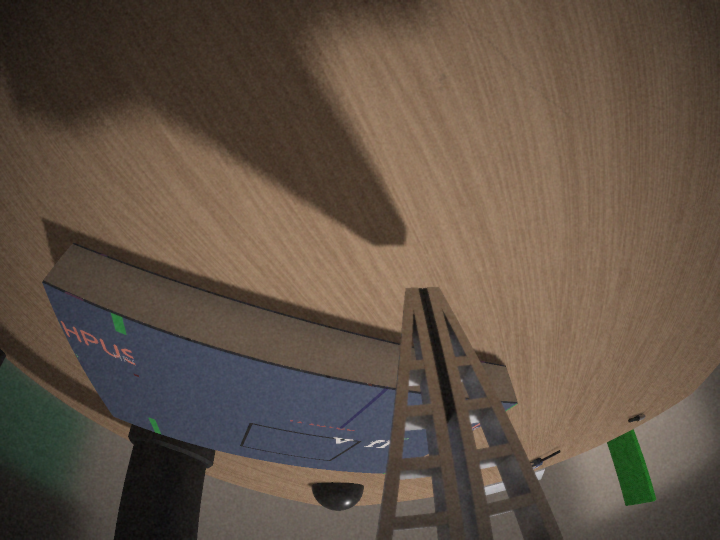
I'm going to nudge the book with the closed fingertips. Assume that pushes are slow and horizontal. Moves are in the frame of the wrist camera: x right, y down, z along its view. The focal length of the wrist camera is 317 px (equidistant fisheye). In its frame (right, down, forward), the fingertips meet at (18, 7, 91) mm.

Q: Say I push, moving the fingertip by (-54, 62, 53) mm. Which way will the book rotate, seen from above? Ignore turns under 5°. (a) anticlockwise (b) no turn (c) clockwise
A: b

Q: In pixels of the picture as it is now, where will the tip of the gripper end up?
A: (286, 409)

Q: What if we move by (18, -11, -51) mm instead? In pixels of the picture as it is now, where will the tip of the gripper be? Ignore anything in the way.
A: (592, 248)

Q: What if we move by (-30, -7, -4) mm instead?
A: (316, 270)

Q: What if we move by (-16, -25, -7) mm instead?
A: (366, 206)
